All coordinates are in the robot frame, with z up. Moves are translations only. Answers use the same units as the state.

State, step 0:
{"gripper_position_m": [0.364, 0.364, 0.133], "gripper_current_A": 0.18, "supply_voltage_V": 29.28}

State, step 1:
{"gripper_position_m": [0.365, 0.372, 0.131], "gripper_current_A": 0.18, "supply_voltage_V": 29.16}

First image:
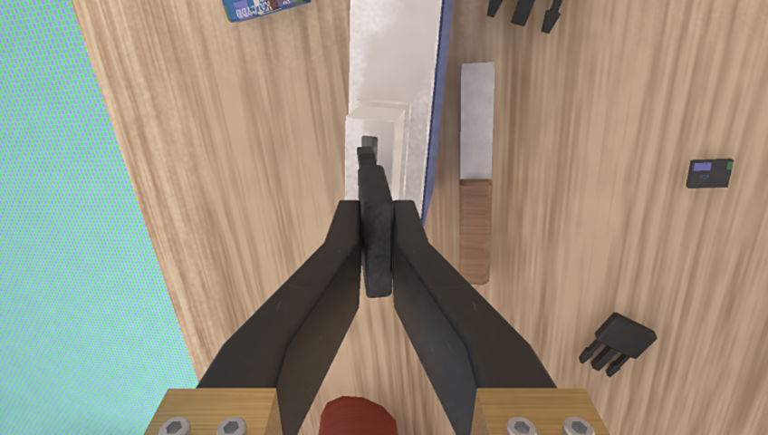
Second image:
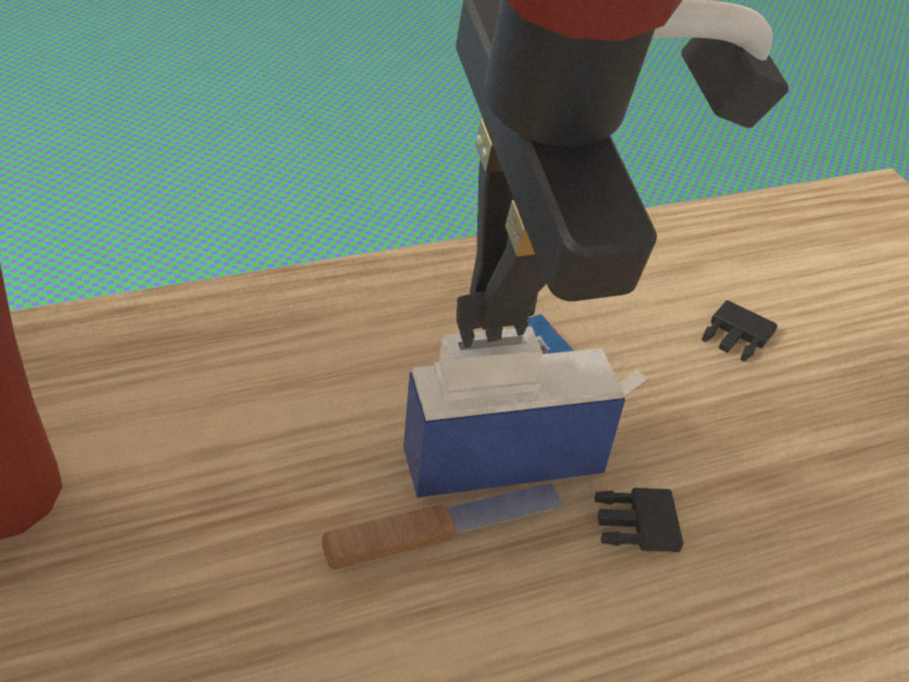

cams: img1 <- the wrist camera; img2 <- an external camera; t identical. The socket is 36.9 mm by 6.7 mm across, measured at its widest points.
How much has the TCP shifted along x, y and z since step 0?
[0.001, 0.008, -0.002]
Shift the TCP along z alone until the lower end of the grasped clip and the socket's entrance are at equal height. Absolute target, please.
[0.365, 0.372, 0.127]
